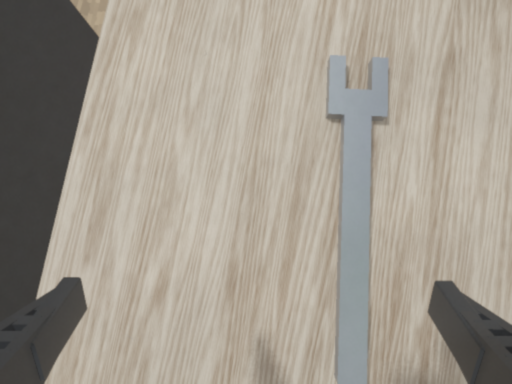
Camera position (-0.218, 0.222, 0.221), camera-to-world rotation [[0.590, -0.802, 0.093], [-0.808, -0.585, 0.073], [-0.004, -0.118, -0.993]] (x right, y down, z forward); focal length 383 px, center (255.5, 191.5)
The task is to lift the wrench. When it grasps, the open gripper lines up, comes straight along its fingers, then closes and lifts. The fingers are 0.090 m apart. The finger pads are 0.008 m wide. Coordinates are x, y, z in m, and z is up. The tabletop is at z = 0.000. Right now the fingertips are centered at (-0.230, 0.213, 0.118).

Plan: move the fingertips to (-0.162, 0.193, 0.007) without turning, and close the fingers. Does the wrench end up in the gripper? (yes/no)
yes

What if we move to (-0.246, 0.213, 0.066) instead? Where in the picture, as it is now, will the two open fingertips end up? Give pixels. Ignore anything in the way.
(119, 306) and (348, 309)
